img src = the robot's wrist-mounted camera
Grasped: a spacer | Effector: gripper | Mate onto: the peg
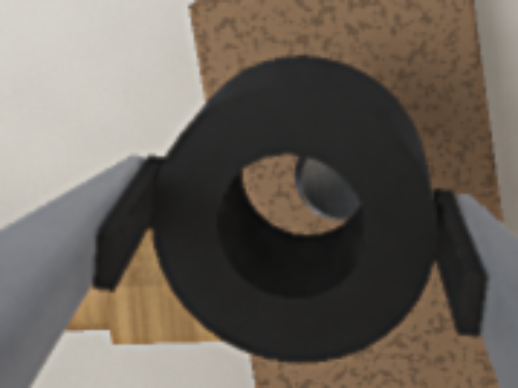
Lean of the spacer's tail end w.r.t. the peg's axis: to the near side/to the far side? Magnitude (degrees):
0°
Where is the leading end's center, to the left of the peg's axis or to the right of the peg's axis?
left
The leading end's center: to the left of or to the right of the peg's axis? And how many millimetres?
left, 5.3 mm
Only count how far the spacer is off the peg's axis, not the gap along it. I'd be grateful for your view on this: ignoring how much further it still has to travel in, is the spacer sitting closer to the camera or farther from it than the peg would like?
closer
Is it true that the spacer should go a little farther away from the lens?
Yes
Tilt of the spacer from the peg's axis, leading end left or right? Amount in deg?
right, 4°
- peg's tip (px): (341, 180)
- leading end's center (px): (304, 174)
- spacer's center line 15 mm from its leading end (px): (292, 222)
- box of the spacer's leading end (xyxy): [186, 55, 427, 288]
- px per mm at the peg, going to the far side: 6.6
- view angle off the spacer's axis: 23°
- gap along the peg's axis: 1.3 mm
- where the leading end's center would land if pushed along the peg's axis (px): (304, 170)
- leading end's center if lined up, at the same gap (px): (341, 183)
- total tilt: 4°
